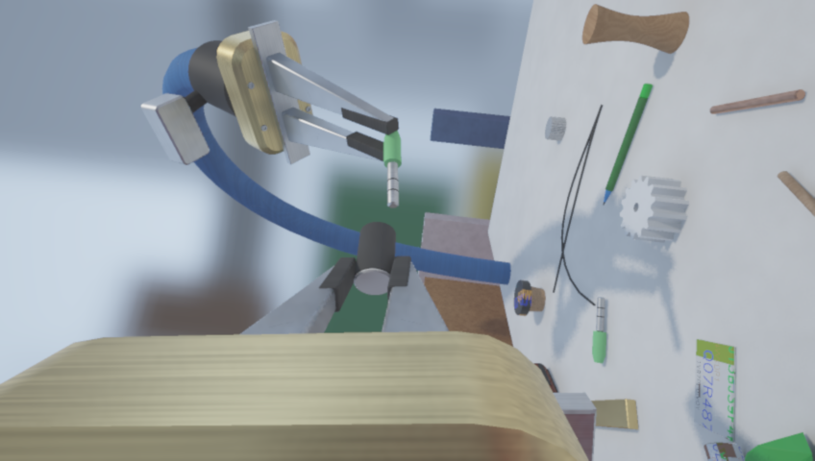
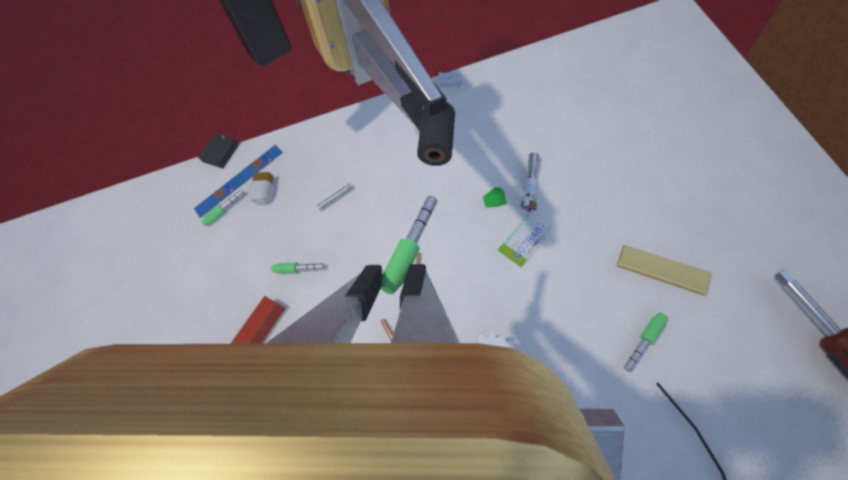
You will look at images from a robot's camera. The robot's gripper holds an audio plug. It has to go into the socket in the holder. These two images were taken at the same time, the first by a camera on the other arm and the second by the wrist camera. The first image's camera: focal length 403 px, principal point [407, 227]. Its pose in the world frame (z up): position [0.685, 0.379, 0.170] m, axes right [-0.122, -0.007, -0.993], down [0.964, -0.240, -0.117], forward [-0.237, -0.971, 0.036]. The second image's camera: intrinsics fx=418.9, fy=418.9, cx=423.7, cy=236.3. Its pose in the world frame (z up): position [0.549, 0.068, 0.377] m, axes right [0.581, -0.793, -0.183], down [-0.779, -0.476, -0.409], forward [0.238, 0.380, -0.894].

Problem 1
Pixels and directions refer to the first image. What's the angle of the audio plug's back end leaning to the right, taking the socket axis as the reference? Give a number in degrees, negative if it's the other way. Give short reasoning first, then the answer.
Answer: Tip at [393, 206]
50 mm back along its center line: [392, 138]
If it were straight, that would be at [395, 156]
The difference has a component of 4.8 px to the left
At about 1.55 px/mm, that's 4.8 / 1.55 = 3.1 mm
Its back end leans asin(3.1 / 50) = 4° that way, so its tip points to the right
Final answer: -4
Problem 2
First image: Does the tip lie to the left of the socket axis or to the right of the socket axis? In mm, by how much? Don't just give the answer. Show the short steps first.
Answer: Tip at [393, 206], socket at [378, 234]
Gap along the axis ≈ 23.0 mm
Pushed straight in, it lands at [391, 234]
Its miss has a component of 13.4 px to the right
Scale that way ≈ 1.88 px/mm
Offset = 13.4 / 1.88 = 7.1 mm
Final answer: right, 7.1 mm
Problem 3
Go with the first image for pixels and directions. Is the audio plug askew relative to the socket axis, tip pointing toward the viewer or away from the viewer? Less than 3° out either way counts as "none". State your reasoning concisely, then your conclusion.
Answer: Tip at [393, 206]
50 mm back along its center line: [392, 138]
If it were straight, that would be at [395, 156]
The difference has a component of 19.5 px toward the viewer
At about 1.32 px/mm, that's 19.5 / 1.32 = 14.8 mm
Its back end leans asin(14.8 / 50) = 17° that way, so its tip points away from the viewer
Final answer: away
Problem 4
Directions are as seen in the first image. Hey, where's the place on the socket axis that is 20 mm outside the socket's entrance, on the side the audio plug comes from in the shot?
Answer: [380, 209]
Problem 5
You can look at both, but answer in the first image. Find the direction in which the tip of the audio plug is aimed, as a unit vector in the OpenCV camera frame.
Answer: [0.03, 0.88, -0.47]
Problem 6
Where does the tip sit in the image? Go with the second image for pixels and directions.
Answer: [432, 198]
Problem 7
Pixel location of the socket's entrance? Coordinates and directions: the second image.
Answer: [434, 155]
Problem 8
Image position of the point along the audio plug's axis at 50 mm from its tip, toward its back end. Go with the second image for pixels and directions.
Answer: [392, 279]
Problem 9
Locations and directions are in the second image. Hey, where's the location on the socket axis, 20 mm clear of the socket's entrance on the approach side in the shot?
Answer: [431, 185]
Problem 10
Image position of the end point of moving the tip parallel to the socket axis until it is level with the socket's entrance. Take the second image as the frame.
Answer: [436, 163]
